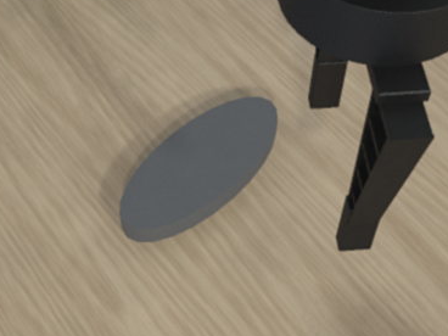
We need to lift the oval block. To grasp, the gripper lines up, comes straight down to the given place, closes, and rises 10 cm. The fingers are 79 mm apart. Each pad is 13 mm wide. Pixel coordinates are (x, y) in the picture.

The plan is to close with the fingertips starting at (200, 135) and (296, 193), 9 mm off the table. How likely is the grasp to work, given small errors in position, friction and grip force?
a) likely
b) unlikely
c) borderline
b
